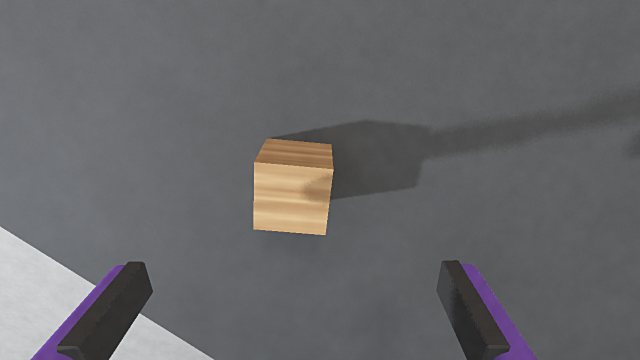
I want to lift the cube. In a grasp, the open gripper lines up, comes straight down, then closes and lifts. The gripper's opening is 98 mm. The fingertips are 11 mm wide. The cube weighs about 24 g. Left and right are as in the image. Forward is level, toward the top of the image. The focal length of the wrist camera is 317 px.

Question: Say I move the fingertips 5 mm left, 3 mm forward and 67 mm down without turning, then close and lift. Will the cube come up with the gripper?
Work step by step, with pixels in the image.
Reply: Open fingertips: [200, 183] and [386, 182]
Their height above the table: 9 mm
Way in: clear.
The fingers overlap it by 25 mm from their tips.
Width at the pads: 34 mm
Once gripped, the pads press on it about 5° from head-on.
Weight: about 24 g
Center of mass: [294, 184], 3 mm horizontally from the middle of where it's gripped
The pads can hold that.
Answer: Yes

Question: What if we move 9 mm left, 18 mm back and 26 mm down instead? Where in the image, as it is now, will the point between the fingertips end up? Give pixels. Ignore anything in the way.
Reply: [279, 266]

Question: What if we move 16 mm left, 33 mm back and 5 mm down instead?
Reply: [257, 332]

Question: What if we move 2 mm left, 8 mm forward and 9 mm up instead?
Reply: [285, 275]

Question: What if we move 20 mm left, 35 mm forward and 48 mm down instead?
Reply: [252, 134]

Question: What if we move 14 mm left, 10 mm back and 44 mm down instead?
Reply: [273, 228]

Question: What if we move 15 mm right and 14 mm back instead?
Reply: [335, 306]
